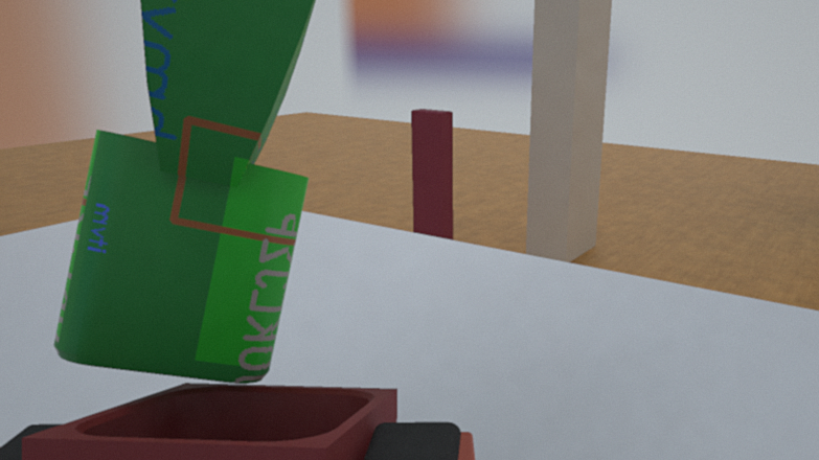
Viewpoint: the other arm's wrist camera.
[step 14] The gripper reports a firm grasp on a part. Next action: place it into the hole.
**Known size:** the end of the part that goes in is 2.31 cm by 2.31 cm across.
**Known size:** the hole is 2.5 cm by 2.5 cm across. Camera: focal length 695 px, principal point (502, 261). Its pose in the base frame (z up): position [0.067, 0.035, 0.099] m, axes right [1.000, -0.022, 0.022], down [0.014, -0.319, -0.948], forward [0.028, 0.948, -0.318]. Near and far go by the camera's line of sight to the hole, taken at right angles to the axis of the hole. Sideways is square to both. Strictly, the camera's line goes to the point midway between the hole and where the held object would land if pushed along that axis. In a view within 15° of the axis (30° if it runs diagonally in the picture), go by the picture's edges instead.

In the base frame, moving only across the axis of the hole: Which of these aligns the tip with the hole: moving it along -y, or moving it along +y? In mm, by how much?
9.9 mm -y
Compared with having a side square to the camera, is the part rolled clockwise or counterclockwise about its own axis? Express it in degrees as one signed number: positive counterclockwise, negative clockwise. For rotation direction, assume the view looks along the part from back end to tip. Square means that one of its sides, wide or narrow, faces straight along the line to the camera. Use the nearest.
-4
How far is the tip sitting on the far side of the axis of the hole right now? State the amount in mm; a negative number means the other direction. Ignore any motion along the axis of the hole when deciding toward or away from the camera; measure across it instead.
14.2
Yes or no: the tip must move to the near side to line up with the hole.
Yes
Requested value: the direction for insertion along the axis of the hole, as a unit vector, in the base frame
[0.00, -0.31, -0.95]
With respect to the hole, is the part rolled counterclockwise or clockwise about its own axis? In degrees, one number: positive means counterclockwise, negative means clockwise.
24
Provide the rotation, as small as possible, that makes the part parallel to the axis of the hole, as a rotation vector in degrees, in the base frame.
[-1, -11, 4]
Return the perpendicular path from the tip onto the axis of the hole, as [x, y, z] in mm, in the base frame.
[12.4, -9.9, 3.3]
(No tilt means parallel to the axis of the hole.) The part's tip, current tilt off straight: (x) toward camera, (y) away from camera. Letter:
y
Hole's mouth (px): (242, 409)
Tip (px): (172, 353)
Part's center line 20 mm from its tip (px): (203, 199)
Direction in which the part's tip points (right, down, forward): [-0.21, 0.98, 0.02]
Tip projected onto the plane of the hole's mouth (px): (172, 390)
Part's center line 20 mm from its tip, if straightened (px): (174, 195)
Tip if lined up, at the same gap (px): (242, 367)
